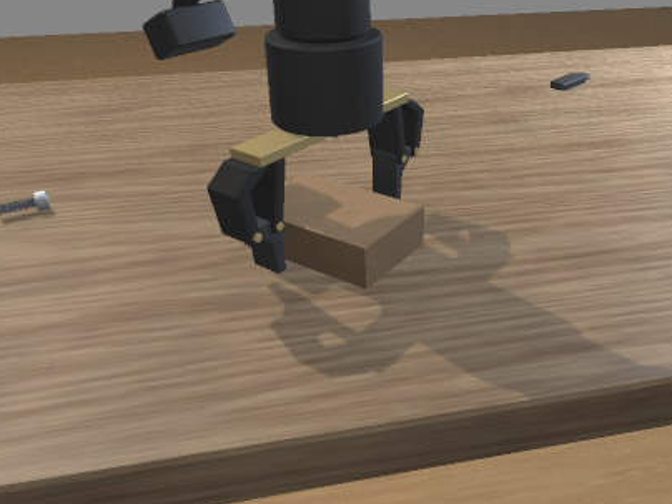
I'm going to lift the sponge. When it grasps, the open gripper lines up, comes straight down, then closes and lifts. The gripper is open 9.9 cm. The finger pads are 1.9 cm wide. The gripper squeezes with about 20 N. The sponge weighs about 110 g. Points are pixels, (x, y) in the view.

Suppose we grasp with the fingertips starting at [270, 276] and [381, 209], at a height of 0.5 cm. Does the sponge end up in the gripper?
Yes
